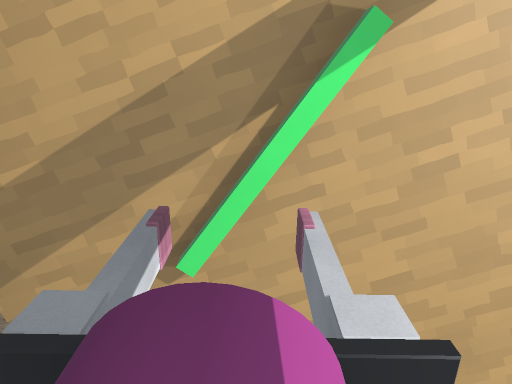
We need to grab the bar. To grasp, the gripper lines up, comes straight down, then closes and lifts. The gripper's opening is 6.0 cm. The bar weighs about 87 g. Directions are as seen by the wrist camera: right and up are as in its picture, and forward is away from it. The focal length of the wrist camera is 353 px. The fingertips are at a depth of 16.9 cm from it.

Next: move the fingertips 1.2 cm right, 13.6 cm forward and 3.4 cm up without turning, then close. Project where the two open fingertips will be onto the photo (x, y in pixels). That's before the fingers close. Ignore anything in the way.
(223, 172) and (292, 173)

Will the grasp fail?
No

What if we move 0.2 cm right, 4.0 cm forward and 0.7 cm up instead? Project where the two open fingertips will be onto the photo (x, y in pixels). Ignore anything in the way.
(190, 209) and (292, 211)

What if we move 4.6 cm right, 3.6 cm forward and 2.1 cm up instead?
(265, 184) and (368, 186)

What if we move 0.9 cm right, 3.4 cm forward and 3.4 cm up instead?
(200, 163) and (304, 165)

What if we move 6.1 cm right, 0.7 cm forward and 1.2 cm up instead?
(297, 201) and (417, 203)
